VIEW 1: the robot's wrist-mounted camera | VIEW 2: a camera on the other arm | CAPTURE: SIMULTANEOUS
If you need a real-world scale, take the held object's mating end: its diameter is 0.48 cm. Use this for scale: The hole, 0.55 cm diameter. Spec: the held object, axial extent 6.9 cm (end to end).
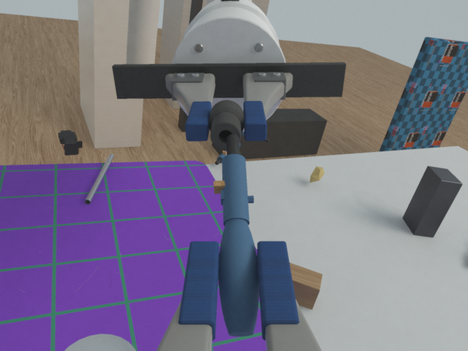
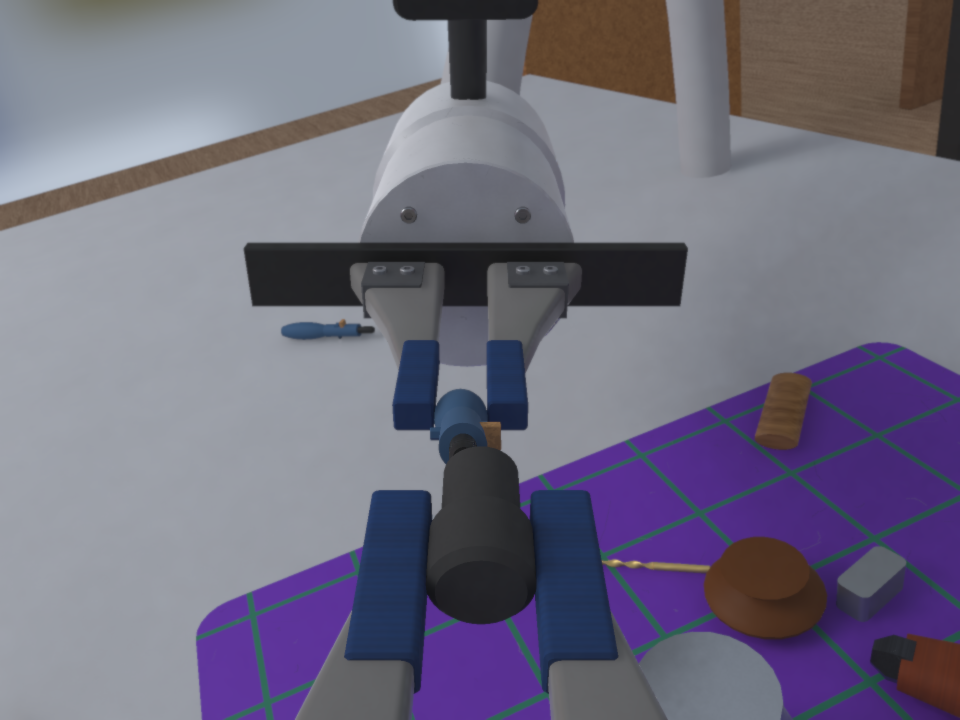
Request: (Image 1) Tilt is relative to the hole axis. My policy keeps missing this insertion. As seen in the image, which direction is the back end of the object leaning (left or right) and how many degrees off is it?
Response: Right, 3 degrees
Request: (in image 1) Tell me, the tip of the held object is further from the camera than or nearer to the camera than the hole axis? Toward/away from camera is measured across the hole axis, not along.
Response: Nearer
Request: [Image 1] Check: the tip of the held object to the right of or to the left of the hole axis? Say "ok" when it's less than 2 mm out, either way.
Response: Right
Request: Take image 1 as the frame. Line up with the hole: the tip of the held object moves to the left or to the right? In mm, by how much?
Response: 2.7 mm left
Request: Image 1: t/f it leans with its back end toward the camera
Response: false
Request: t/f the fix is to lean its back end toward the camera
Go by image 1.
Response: true
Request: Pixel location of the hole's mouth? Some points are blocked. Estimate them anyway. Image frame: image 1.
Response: [225, 136]
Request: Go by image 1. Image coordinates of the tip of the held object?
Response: [232, 137]
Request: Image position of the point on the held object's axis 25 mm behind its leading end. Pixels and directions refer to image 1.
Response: [235, 194]
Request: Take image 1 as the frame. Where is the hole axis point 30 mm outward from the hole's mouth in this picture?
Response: [223, 173]
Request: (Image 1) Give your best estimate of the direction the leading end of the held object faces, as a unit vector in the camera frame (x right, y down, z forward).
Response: [-0.04, -0.84, 0.54]
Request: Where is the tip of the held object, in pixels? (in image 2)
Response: [463, 458]
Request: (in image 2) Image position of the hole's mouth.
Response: [480, 474]
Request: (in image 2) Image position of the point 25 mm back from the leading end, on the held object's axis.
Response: [462, 434]
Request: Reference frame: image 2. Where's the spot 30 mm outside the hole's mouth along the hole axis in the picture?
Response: [480, 370]
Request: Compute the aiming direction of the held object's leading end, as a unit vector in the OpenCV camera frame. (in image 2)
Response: [0.03, 0.06, -1.00]
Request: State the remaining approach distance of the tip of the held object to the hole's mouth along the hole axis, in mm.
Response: 2.7 mm
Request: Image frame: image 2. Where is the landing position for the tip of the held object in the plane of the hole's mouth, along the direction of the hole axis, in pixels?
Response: [463, 469]
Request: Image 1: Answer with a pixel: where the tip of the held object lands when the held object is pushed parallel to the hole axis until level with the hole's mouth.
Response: [232, 134]
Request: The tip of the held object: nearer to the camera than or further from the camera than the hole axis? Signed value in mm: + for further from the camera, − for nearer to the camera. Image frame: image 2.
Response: -0.9
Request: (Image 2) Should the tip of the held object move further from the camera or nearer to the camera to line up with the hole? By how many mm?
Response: 0.9 mm further
